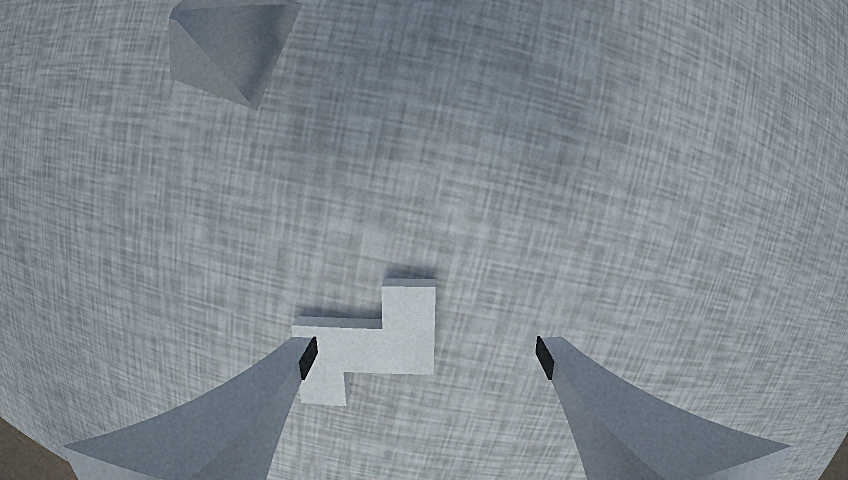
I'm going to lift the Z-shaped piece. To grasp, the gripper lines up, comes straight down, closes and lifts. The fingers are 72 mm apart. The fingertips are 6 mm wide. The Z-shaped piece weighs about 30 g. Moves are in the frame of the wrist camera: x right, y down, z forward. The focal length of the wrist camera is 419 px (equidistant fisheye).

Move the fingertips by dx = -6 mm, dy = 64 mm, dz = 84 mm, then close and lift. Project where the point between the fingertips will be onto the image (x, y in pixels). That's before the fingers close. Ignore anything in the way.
(413, 419)

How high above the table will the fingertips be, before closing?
6 mm

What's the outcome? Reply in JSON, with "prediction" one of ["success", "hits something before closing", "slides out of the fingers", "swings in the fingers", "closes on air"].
{"prediction": "closes on air"}

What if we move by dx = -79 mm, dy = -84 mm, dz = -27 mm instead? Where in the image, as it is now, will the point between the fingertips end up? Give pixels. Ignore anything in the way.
(168, 78)

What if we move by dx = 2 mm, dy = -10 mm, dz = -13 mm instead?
(434, 325)
